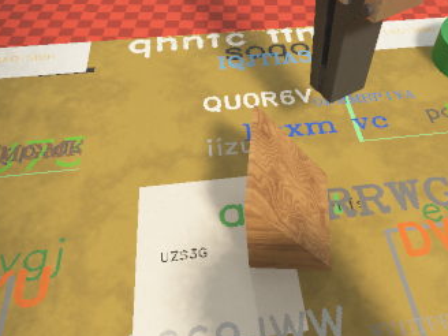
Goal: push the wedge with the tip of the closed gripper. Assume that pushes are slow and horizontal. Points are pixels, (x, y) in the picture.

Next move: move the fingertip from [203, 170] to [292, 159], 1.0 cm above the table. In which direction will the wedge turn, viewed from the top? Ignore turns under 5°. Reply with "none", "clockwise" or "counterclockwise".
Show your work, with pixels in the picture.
In the picture, it goes mostly right.
The center of mass is at [280, 199]. Projected to the push's height, it's at [279, 207].
The push's line passes above the center of mass.
Pushing right, above the center of mass, turns it clockwise.
Answer: clockwise
